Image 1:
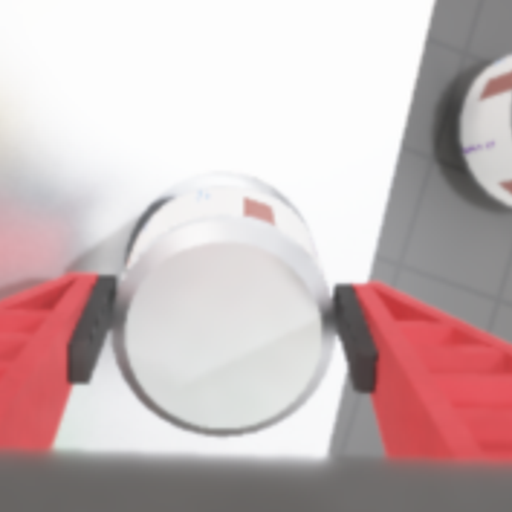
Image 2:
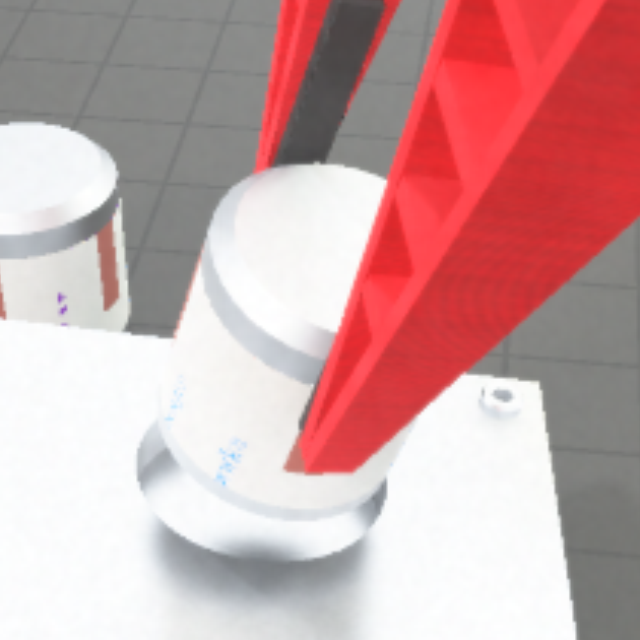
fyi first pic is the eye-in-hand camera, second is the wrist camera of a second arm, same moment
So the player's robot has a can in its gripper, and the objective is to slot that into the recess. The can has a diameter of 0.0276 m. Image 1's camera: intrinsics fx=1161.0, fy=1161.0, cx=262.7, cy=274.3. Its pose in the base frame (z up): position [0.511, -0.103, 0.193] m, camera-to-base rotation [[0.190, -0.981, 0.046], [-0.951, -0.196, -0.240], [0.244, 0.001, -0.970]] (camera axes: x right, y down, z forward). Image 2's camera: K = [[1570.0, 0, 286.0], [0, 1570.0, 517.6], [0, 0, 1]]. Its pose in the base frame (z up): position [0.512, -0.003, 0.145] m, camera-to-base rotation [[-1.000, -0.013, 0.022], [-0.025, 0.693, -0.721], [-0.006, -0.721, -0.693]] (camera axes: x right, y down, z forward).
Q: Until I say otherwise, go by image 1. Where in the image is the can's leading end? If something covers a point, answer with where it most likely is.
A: (225, 276)

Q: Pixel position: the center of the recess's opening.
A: (222, 269)

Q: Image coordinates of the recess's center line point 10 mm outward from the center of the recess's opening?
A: (235, 278)

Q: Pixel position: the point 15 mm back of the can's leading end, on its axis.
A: (224, 304)

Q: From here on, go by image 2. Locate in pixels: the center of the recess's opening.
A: (262, 470)

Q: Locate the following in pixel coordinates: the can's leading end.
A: (272, 431)

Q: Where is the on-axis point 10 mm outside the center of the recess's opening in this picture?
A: (272, 405)

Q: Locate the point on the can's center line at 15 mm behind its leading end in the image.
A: (309, 344)

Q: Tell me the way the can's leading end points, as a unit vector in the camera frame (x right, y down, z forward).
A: [-0.27, 0.57, 0.78]

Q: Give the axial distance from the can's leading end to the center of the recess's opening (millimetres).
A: 6.8

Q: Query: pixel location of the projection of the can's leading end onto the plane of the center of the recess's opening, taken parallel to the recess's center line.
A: (265, 475)

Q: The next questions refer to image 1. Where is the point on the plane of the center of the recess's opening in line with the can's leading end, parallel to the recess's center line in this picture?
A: (217, 270)

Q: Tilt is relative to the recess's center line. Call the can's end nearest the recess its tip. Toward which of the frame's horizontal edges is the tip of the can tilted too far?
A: Toward the top edge

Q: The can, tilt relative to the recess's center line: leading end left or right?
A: Right

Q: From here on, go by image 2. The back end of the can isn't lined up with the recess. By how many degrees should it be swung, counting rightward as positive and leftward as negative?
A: -9°
